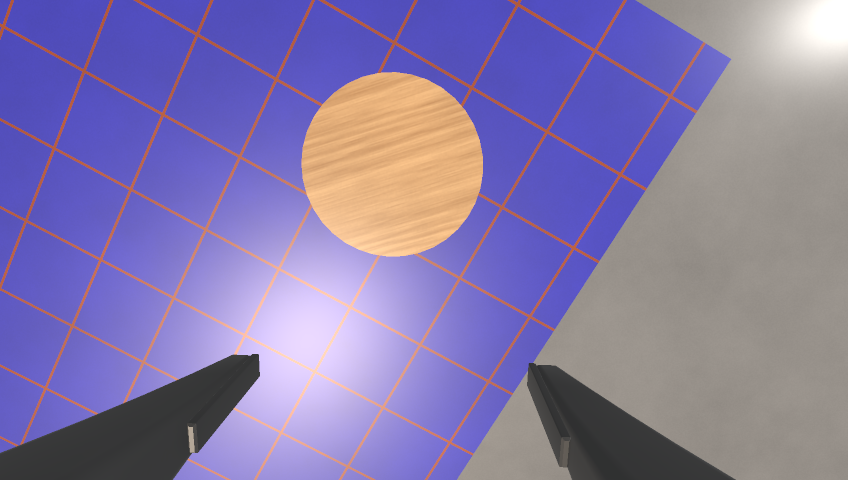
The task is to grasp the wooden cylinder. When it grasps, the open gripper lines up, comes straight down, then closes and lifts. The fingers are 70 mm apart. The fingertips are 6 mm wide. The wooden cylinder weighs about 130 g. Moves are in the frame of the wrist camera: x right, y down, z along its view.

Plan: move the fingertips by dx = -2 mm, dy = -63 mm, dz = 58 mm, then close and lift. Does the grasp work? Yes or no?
Yes

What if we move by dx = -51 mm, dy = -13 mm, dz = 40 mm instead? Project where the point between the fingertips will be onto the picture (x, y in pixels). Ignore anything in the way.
[255, 299]

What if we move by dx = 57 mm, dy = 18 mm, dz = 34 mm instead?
[570, 393]

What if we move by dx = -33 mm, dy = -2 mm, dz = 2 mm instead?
[267, 358]

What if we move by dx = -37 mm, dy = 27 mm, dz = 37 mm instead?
[293, 417]

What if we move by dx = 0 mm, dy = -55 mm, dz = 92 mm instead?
[406, 193]

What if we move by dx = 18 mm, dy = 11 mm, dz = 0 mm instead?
[462, 409]

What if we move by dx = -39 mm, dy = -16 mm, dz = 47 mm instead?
[294, 288]
